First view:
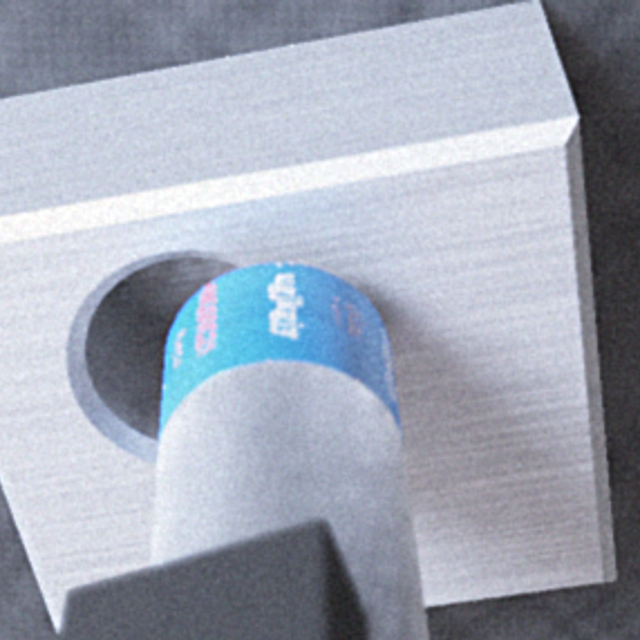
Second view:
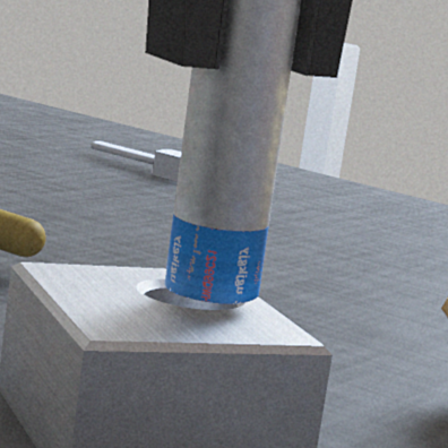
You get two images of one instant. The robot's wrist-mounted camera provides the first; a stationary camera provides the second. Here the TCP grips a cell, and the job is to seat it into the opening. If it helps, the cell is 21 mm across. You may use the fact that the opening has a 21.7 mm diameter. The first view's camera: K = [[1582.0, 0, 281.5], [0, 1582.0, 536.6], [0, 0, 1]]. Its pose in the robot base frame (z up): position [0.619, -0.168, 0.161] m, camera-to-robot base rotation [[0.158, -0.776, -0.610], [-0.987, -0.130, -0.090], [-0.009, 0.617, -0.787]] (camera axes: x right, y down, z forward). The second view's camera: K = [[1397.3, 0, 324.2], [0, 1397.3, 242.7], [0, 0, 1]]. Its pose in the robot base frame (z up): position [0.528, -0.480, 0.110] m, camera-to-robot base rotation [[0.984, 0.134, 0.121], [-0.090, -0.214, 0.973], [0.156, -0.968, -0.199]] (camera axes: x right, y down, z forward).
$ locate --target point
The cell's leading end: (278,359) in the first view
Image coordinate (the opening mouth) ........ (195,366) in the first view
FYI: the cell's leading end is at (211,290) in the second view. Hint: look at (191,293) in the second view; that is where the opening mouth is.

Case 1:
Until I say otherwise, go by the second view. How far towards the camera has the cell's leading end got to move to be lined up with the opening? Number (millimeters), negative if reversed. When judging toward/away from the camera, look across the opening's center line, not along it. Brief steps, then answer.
The second view: tip at (211,290), opening at (191,293)
The first view: tip at (278,359), opening at (195,366)
Let g be the gap along the axis, d the offset away from the second view's camera, and s the offset to the right in the second view
s ≈ 4.3 mm
In the second view it looks 1.3 mm out along the axis: 0.97 g + 0.25 d = 1.3
In the first view it looks 7.6 mm across the axis (right is positive): -1.0 d + 0.08 s = 7.6
Solving: g = 3.2 mm, d = -7.3 mm
Answer: -7.3
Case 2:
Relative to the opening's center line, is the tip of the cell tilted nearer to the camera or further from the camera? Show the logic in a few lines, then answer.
If it were straight, the cell would be seen about 76° from end-on
It's seen about 74° from end-on
Its back end leans 76 - 74 = 2° nearer to the camera, so its tip points further from the camera
Answer: further
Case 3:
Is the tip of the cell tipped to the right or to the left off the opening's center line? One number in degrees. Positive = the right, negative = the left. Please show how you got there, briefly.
Tip at (211,290)
50 mm back along its center line: (241,66)
If it were straight, that would be at (244,66)
The difference has a component of 2.3 px to the left
At about 4.69 px/mm, that's 2.3 / 4.69 = 0.5 mm
Its back end leans asin(0.5 / 50) = 1° that way, so its tip points to the right
Answer: 1
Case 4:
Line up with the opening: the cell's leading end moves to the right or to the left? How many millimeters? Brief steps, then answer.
Tip at (211,290), opening at (191,293)
Gap along the axis ≈ 3.2 mm
Pushed straight in, it lands at (209,304)
Its miss has a component of 19.2 px to the right
Scale that way ≈ 4.48 px/mm
Offset = 19.2 / 4.48 = 4.3 mm
Answer: 4.3 mm left
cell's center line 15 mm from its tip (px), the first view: (281,454)
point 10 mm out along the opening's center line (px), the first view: (189,424)
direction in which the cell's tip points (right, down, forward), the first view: [-0.02, -0.63, 0.78]
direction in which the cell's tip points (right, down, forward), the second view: [-0.15, 0.96, 0.23]
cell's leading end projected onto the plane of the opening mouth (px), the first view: (278,341)
